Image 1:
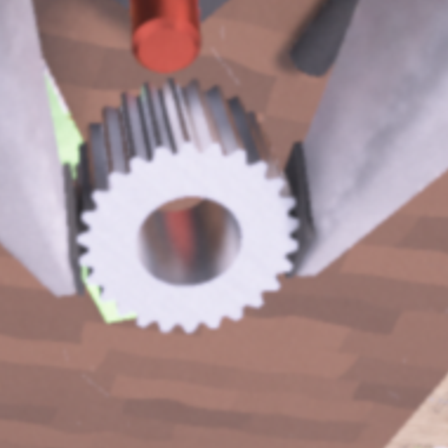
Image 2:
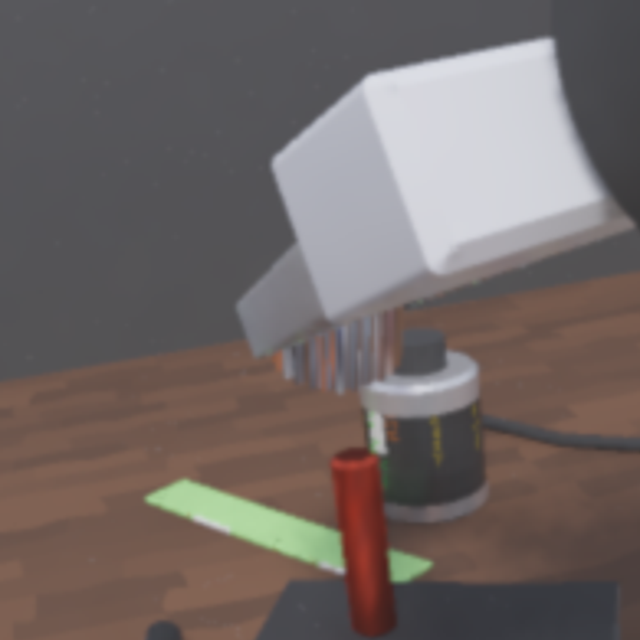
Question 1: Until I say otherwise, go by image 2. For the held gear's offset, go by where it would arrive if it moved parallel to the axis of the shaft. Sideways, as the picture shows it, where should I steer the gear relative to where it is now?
Further right
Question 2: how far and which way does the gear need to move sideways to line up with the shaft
1 mm right
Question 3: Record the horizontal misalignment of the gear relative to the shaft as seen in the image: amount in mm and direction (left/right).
1 mm left
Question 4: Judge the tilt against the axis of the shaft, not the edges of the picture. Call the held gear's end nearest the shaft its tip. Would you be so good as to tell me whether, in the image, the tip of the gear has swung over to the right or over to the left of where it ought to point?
It has swung 5.0° over to the left.
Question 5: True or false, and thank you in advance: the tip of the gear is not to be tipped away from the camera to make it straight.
True
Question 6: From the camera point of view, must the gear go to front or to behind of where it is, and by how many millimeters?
To front, 3 mm
